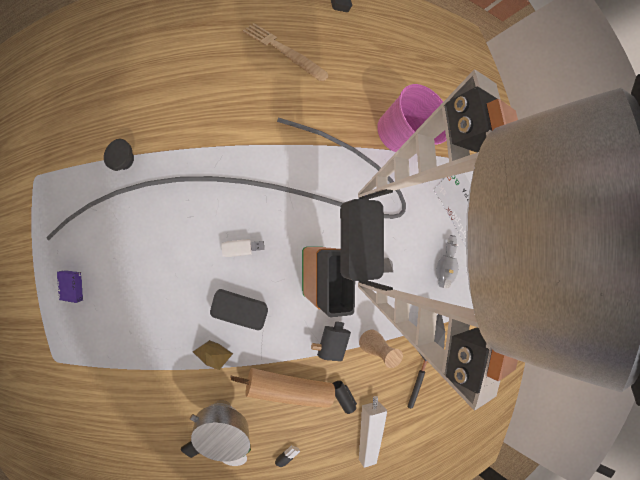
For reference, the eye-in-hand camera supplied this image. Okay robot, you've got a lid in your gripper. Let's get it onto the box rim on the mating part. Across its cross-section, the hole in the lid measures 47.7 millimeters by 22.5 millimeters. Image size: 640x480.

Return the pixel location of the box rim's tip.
(341, 284)
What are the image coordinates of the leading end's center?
(357, 239)
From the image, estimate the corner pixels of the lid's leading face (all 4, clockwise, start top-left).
(339, 201), (372, 203), (373, 276), (340, 278)
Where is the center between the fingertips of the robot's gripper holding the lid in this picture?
(361, 239)
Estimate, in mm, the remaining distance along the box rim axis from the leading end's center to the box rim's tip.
9 mm
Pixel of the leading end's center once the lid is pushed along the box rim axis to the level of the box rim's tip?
(352, 239)
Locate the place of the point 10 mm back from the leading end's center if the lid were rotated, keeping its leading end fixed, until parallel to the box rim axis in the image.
(364, 240)
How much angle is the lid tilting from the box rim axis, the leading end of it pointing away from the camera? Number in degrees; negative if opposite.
-3
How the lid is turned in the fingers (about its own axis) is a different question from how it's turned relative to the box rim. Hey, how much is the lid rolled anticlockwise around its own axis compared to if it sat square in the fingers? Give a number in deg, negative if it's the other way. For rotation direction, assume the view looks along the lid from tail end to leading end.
0
